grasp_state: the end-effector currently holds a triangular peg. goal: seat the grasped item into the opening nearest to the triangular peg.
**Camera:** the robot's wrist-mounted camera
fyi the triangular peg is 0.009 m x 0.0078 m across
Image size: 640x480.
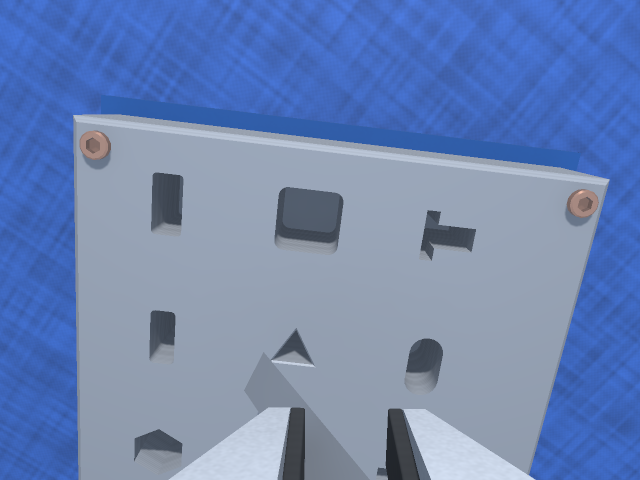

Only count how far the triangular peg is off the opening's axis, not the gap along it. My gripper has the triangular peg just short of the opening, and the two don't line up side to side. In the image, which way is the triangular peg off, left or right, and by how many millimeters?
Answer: Left, 5.6 mm
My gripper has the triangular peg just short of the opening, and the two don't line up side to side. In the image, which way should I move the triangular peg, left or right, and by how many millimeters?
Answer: Right, 5.6 mm
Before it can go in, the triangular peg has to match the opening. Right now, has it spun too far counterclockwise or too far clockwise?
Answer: counterclockwise
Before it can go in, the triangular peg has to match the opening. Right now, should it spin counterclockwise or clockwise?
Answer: clockwise
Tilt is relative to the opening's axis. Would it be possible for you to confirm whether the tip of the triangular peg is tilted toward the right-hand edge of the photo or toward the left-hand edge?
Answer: It is tilted toward the left-hand edge.
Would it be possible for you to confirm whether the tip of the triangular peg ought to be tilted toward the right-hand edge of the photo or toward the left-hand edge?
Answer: It ought to be tilted toward the right-hand edge.
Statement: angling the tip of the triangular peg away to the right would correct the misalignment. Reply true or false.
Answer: true
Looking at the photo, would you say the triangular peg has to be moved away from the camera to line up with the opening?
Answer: Yes
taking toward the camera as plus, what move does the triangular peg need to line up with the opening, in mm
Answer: -0.9 mm
